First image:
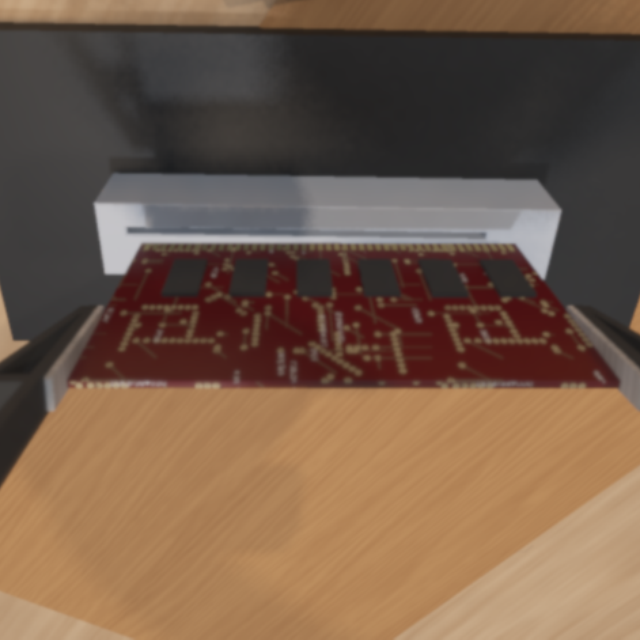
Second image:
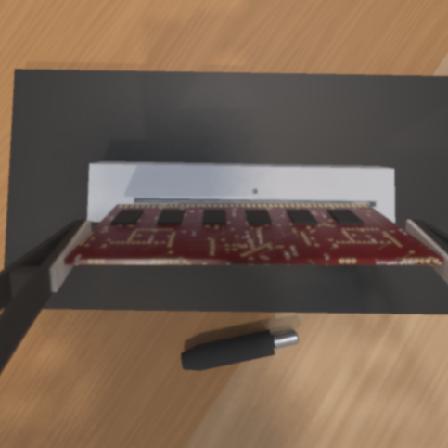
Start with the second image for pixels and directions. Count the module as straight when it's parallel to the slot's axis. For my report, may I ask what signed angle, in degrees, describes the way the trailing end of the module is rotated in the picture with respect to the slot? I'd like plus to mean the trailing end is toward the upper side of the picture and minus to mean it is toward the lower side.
-6°

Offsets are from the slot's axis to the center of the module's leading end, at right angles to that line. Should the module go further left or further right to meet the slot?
right
